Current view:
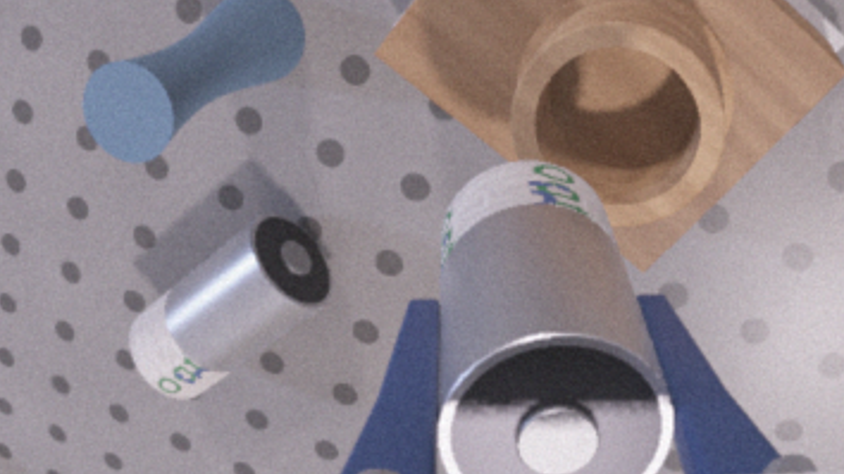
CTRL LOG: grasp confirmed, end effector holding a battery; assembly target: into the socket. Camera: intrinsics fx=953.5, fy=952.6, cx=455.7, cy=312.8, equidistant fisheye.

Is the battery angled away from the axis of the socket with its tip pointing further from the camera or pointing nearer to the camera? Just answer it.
Further
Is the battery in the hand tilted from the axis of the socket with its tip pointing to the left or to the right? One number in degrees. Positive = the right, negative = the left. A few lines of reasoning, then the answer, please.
Tip at (525, 238)
50 mm back along its center line: (557, 437)
If it were straight, that would be at (450, 431)
The difference has a component of 103.1 px to the right
At about 9.19 px/mm, that's 103.1 / 9.19 = 11.2 mm
Its tail end leans asin(11.2 / 50) = 13° that way, so its tip points to the left
Answer: -13
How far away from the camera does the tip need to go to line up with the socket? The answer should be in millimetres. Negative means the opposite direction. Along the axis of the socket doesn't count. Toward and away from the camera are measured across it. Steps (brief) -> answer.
Tip at (525, 238), socket at (617, 128)
Gap along the axis ≈ 12.5 mm
Pushed straight in, it lands at (537, 207)
Its miss has a component of 100.0 px further from the camera
Scale that way ≈ 5.74 px/mm
Offset = 100.0 / 5.74 = 17.4 mm
Answer: -17.4
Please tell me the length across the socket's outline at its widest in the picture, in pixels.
167
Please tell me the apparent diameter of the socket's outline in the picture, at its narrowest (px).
156
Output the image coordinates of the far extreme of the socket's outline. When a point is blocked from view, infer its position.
(593, 200)
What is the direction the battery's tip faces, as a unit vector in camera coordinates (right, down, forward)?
[-0.01, -0.50, 0.87]
